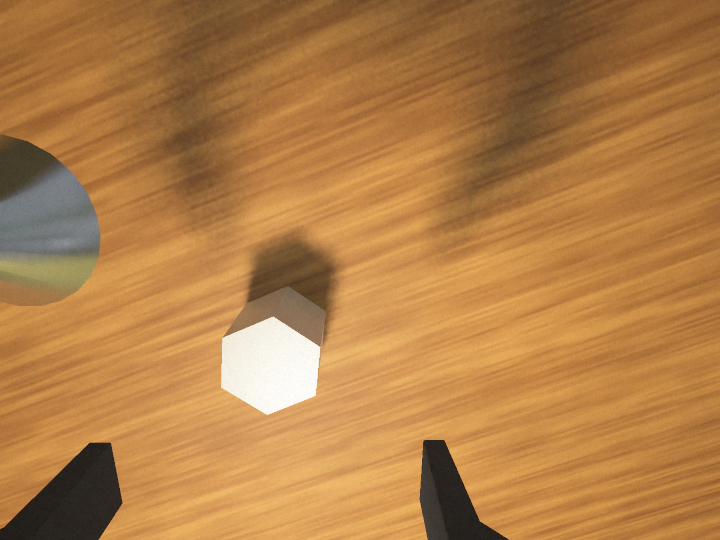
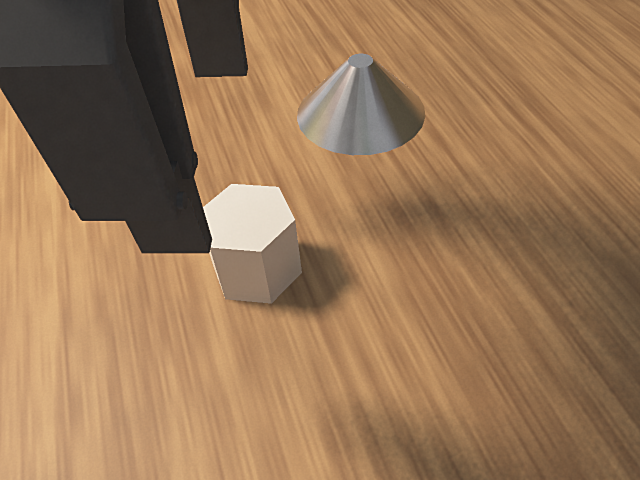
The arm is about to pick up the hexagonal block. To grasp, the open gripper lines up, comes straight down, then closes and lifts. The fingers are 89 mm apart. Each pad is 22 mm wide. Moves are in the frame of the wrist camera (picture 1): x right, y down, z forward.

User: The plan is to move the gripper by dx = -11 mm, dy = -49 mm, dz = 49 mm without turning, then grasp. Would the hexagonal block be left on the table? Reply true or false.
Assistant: true
